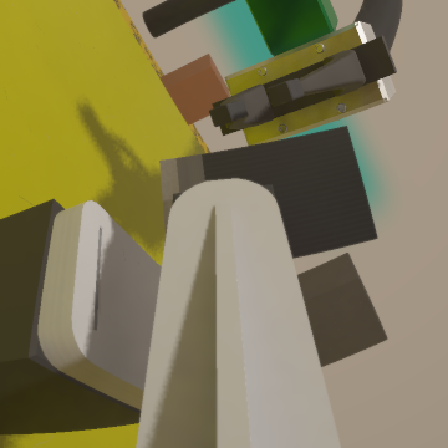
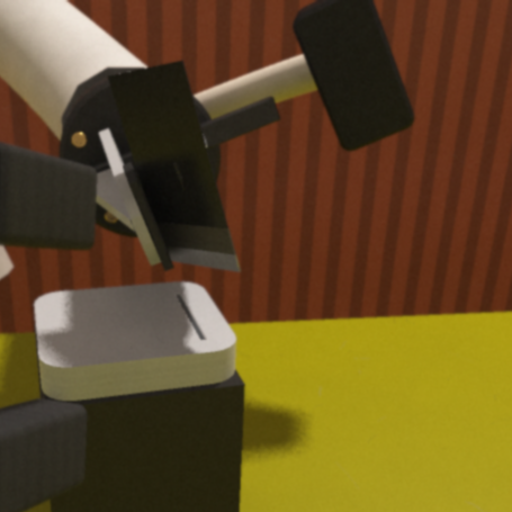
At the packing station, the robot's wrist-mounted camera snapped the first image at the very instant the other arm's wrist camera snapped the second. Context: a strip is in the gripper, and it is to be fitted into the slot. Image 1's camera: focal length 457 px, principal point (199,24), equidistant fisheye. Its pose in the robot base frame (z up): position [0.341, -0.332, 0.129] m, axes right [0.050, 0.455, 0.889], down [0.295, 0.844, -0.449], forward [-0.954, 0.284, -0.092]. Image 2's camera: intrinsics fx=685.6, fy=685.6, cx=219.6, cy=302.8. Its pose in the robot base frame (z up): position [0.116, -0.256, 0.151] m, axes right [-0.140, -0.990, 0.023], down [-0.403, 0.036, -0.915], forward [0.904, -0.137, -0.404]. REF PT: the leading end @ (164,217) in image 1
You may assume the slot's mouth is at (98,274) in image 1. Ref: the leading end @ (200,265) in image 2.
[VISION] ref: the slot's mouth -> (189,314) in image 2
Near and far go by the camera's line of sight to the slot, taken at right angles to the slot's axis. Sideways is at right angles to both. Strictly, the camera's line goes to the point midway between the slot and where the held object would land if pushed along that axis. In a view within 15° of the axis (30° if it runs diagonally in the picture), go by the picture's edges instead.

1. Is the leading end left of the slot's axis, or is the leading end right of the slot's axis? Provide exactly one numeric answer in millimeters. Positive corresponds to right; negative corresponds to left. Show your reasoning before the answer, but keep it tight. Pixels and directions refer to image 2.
Leading end at (200,265), slot at (189,314)
Gap along the axis ≈ 17.0 mm
Pushed straight in, it lands at (199,331)
Its miss has a component of 10.0 px right
Scale that way ≈ 4.06 px/mm
Offset = 10.0 / 4.06 = 2.5 mm
Answer: +2.5
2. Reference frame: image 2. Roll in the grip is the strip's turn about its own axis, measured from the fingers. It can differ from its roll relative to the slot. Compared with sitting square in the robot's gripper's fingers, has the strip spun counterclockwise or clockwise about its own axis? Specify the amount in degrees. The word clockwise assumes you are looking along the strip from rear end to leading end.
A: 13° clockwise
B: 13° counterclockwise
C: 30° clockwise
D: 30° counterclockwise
D
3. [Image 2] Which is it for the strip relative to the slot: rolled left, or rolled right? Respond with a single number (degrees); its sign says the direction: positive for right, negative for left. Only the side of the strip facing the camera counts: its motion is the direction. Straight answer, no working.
+26
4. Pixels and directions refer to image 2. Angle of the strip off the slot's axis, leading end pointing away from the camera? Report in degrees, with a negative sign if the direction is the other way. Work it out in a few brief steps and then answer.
If it were straight, the strip would be seen about 69° from end-on
It's seen about 71° from end-on
Its rear end leans 71 - 69 = 2° away from the camera, so its leading end points toward the camera
Answer: -2
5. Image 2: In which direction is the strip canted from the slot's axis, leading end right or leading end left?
right
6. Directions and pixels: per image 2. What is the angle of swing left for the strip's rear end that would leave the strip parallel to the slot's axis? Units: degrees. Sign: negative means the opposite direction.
-16
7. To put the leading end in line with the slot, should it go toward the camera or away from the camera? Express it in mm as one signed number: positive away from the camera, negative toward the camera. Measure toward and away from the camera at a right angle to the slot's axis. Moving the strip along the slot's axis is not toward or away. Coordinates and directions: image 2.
+9.6
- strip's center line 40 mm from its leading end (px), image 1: (343,184)
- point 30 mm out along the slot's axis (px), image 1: (224,229)
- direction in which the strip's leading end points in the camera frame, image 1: [-0.98, 0.19, 0.05]
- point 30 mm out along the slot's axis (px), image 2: (190,198)
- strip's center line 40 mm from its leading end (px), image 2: (148,90)
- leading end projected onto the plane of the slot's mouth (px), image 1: (100,240)
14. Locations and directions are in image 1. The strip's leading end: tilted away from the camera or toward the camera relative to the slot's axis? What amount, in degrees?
toward, 8°
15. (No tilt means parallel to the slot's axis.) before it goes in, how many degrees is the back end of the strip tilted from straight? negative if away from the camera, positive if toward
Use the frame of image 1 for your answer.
-8°
